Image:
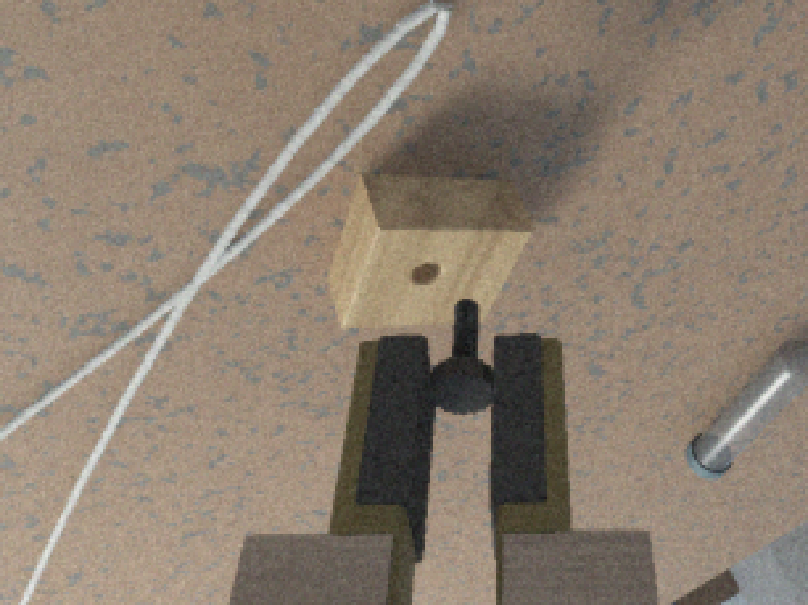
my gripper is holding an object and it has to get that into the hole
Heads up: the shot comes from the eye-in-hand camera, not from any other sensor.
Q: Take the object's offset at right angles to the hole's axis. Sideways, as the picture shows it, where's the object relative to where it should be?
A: Too far right

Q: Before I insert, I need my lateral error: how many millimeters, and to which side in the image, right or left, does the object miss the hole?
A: 5.4 mm, right

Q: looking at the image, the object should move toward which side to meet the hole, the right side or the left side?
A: the left side

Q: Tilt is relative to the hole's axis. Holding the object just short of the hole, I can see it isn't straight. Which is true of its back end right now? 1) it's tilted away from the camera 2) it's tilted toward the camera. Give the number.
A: 2

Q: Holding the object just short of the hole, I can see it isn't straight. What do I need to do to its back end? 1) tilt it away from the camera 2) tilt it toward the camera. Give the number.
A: 1

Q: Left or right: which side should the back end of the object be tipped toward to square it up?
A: Right

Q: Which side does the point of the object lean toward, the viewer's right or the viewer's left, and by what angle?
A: The viewer's right, 16.6°

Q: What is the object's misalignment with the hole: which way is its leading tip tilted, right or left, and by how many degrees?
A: Right, 16.6 degrees

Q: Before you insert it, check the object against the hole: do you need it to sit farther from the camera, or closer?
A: Closer

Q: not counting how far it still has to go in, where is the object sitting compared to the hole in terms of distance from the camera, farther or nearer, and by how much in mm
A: farther, 1.4 mm

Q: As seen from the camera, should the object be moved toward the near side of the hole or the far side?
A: near
